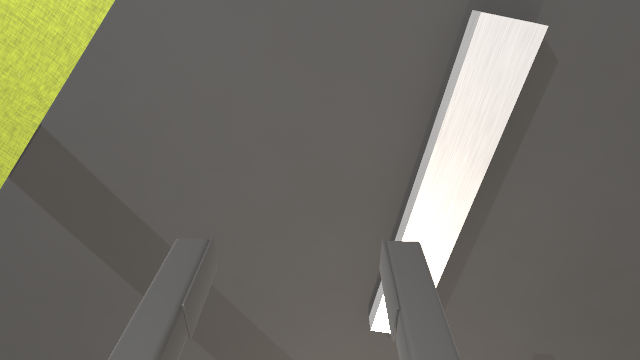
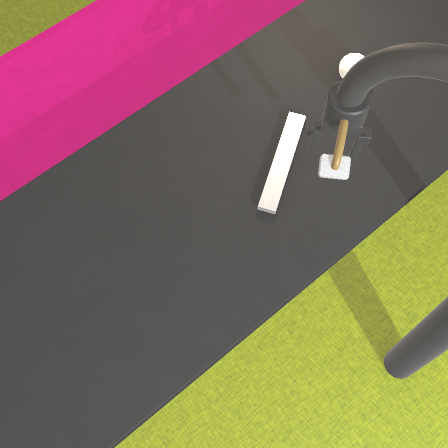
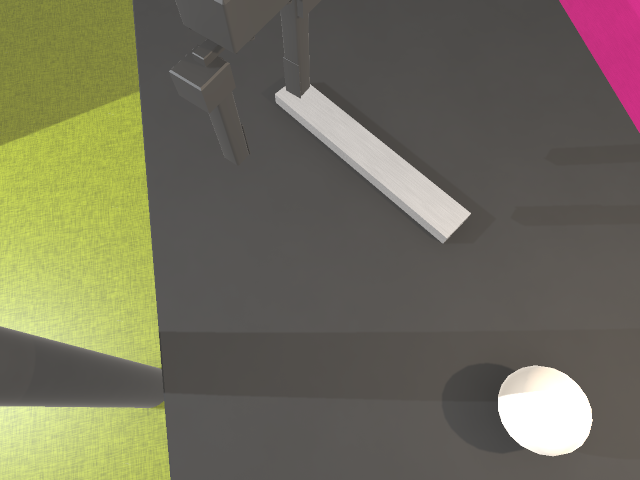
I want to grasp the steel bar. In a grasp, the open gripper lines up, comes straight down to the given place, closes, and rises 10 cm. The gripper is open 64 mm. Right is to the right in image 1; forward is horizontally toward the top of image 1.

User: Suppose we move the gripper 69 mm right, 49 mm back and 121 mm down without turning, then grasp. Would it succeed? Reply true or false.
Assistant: false

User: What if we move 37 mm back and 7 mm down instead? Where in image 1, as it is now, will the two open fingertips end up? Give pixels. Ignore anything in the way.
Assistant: (230, 306) and (372, 308)

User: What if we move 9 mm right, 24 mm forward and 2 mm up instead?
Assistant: (232, 201) and (412, 204)

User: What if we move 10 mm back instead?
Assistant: (219, 271) and (378, 274)

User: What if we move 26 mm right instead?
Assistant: (281, 252) and (446, 254)
